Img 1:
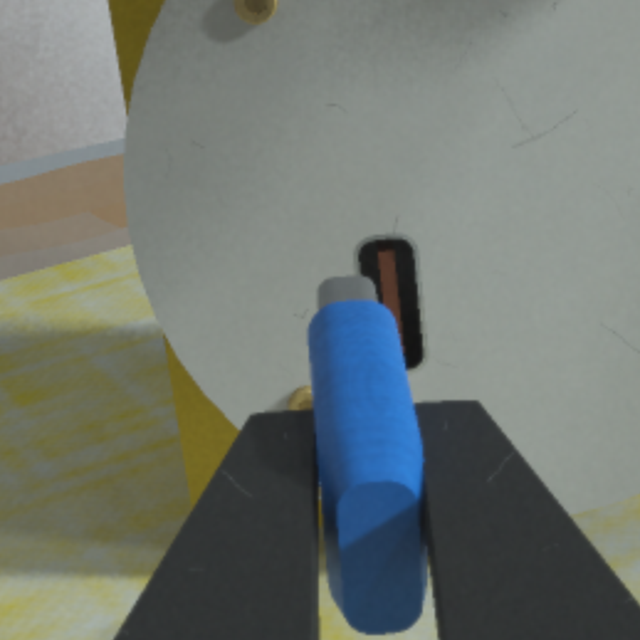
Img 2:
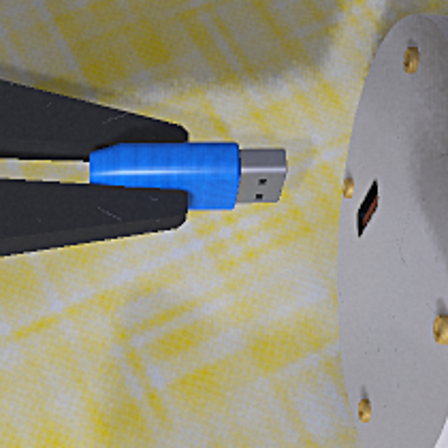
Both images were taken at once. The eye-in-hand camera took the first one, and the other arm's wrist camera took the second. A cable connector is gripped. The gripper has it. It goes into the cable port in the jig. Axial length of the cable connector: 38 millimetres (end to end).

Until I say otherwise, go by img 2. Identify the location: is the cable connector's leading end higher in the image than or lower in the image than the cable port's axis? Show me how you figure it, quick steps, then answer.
Leading end at (281, 176), cable port at (367, 208)
Gap along the axis ≈ 17.7 mm
Pushed straight in, it lands at (369, 180)
Its miss has a component of 28.4 px up in the image
Scale that way ≈ 5.01 px/mm
Offset = 28.4 / 5.01 = 5.7 mm
Answer: higher

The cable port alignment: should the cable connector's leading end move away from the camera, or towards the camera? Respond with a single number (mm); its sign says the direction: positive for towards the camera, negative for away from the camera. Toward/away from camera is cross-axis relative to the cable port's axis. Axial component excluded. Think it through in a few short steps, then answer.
Img 2: leading end at (281, 176), cable port at (367, 208)
Img 1: leading end at (349, 346), cable port at (391, 306)
Let g be the gap along the axis, d the offset away from img 2's camera, and s the offset downward in img 2
s ≈ -5.7 mm
In img 2 it looks 16.9 mm out along the axis: 0.97 g + 0.25 d = 16.9
In img 1 it looks 3.5 mm out along the axis: 0.38 g + 0.81 d + 0.45 s = 3.5
Solving: g = 17.6 mm, d = -0.8 mm
Answer: -0.8

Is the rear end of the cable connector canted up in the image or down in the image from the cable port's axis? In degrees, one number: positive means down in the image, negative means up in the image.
+3
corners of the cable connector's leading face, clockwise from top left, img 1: (315, 277), (374, 272), (382, 412), (325, 416)
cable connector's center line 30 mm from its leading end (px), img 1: (372, 506)
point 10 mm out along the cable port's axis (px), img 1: (395, 341)
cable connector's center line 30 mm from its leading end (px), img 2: (130, 178)
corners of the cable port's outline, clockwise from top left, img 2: (376, 176), (379, 204), (358, 239), (356, 213)
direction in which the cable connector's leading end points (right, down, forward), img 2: [1.00, -0.01, -0.02]
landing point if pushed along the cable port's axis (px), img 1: (346, 282)

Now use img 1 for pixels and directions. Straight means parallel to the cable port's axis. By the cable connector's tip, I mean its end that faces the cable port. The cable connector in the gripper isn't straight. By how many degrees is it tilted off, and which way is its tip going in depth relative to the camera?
3°, tip toward the camera

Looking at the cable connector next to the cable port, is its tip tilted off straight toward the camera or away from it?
Its tip is tilted off toward the camera.
